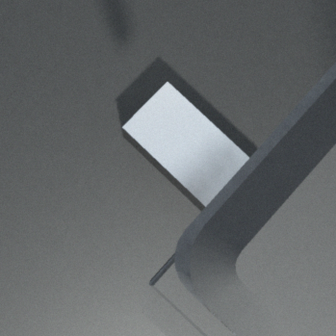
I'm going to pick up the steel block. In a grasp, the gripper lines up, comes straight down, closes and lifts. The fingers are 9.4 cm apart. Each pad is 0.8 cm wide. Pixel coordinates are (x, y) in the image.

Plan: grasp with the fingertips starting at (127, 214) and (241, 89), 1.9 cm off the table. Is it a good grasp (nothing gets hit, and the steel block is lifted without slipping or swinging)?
Yes
